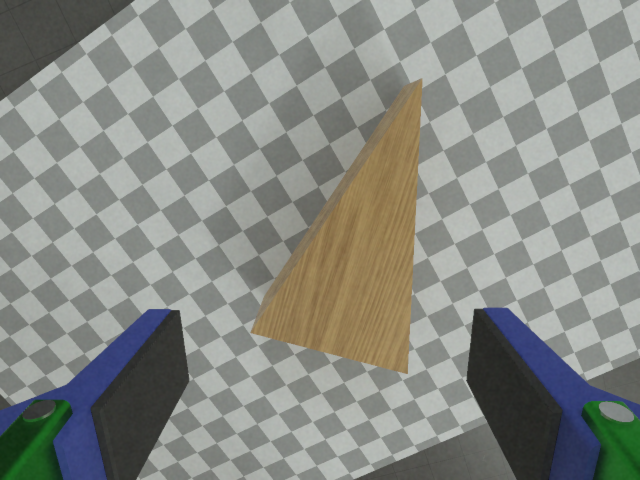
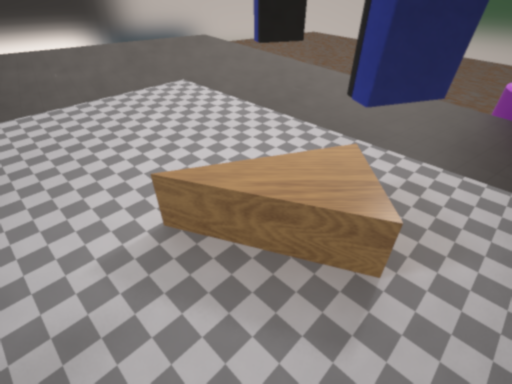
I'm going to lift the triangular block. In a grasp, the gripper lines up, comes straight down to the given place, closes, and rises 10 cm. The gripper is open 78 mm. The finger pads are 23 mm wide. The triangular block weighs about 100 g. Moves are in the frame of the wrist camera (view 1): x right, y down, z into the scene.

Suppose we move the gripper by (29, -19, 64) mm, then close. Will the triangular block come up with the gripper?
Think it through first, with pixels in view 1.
Open fingertips: (300, 263) and (478, 262)
Their height above the table: 29 mm
Way in: a finger hits the triangular block at (295, 293).
Answer: No.
